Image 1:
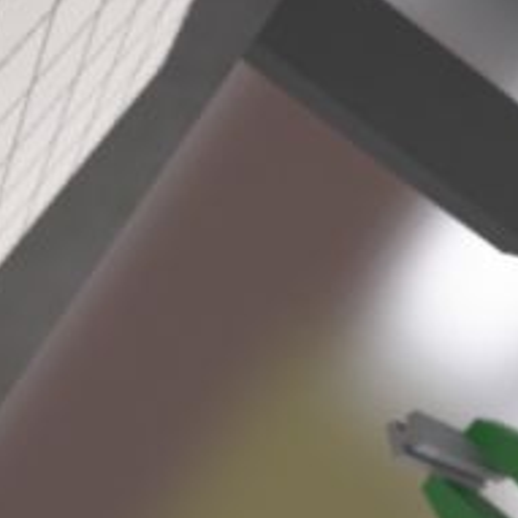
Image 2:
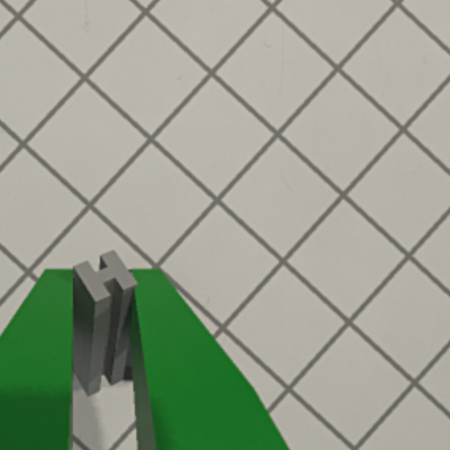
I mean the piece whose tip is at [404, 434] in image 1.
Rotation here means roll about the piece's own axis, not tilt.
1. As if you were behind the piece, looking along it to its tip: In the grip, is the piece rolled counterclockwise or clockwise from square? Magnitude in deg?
counterclockwise, 28 degrees
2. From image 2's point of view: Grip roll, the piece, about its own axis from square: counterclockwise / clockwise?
counterclockwise
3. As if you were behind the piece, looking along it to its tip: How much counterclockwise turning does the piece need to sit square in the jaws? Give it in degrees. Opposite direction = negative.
-28
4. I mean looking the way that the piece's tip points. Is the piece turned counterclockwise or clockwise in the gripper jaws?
counterclockwise
